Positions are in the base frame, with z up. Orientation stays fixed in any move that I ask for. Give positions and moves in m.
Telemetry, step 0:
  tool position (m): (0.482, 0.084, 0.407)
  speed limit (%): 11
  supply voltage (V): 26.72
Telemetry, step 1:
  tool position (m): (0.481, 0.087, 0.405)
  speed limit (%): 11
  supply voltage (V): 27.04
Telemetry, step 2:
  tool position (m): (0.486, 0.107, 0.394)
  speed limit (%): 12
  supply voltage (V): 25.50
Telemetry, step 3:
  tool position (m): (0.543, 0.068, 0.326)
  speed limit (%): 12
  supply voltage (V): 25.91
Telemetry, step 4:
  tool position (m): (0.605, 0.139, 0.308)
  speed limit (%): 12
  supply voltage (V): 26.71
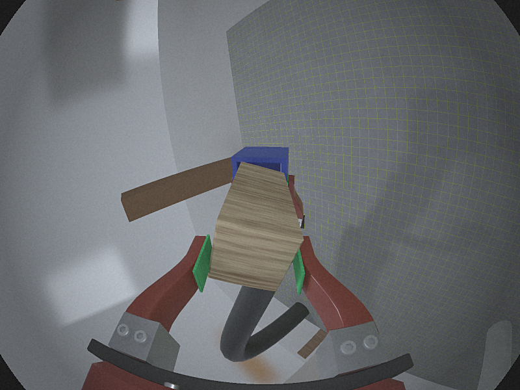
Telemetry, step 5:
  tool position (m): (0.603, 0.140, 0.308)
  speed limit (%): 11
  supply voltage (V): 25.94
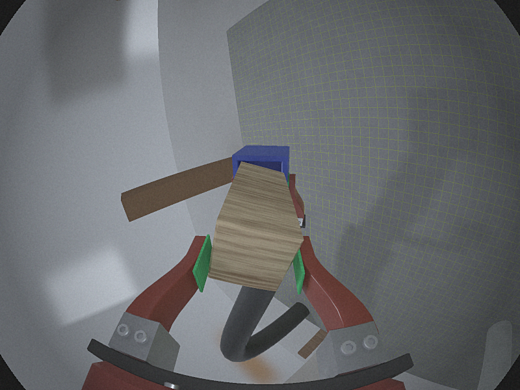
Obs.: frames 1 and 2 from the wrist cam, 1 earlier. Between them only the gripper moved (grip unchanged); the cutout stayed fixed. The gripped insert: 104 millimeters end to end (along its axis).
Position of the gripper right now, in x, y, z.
(0.603, 0.140, 0.308)
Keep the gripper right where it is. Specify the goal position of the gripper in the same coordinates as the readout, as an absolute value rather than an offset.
(0.603, 0.140, 0.308)
